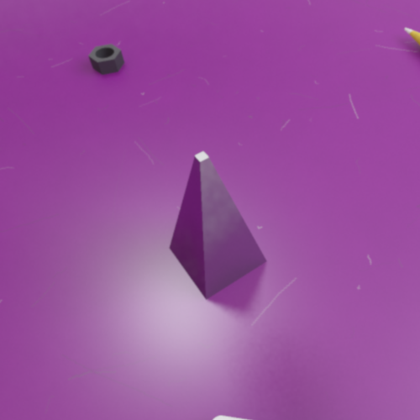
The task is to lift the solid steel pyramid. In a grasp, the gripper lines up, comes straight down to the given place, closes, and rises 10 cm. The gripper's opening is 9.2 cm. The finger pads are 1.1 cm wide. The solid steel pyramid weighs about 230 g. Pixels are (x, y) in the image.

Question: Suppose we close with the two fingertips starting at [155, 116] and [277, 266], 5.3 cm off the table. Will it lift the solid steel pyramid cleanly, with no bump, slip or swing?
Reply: Yes.
